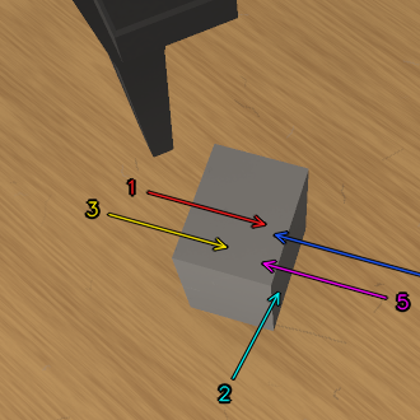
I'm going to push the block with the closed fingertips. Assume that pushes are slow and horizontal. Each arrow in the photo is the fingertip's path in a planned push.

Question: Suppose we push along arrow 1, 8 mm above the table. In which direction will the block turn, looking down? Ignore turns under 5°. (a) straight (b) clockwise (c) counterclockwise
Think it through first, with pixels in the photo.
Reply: The push goes from (148, 192) to (264, 224).
In the photo, it goes mostly right.
The center of mass is at (245, 242). Projected to the push's height, it's at (247, 259).
The push's line passes above the center of mass.
Pushing right, above the center of mass, turns it clockwise.
Answer: b
